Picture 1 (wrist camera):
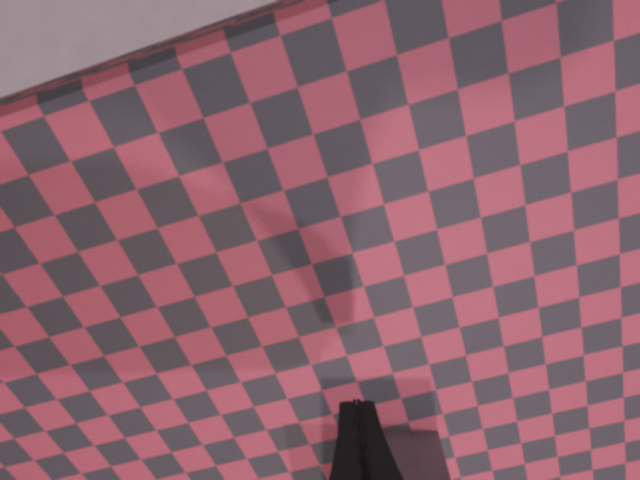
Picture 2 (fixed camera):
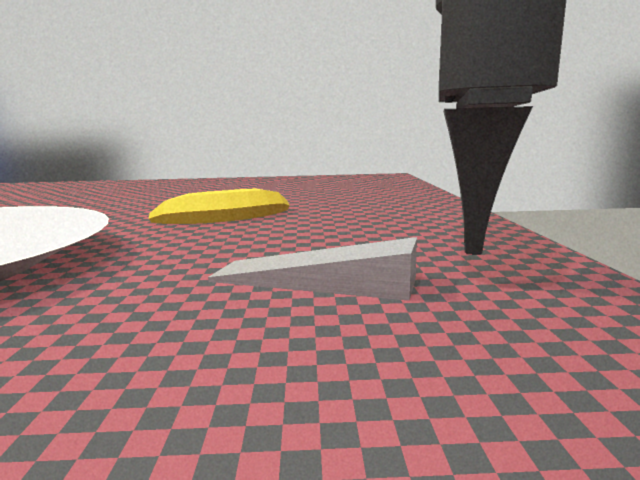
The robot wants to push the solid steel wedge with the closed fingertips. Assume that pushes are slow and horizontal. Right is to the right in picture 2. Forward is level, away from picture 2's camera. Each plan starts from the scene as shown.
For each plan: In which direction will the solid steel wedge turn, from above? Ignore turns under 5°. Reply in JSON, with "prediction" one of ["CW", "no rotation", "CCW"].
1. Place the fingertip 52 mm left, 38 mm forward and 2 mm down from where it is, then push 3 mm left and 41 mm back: {"prediction": "CW"}
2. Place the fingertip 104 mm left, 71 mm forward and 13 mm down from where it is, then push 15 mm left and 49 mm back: {"prediction": "CCW"}
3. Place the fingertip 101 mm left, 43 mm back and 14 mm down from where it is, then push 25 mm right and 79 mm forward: {"prediction": "CW"}
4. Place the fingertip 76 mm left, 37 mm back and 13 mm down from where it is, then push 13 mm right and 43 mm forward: {"prediction": "CCW"}
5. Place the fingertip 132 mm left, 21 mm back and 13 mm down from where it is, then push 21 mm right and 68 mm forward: {"prediction": "CW"}
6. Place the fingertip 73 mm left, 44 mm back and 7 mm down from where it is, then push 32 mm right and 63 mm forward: {"prediction": "CCW"}
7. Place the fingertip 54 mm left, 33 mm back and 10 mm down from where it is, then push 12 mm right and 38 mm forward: {"prediction": "CCW"}
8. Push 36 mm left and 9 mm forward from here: {"prediction": "no rotation"}
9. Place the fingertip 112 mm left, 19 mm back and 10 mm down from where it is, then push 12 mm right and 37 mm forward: {"prediction": "CW"}
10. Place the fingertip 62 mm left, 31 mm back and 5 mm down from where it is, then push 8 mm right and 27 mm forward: {"prediction": "CCW"}
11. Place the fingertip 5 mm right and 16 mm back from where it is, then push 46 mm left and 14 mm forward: {"prediction": "no rotation"}
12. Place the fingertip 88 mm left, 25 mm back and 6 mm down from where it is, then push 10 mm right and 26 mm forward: {"prediction": "no rotation"}
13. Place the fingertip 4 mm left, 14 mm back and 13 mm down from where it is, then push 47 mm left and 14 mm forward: {"prediction": "no rotation"}
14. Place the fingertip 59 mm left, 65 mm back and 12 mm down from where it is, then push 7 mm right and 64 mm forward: {"prediction": "CCW"}
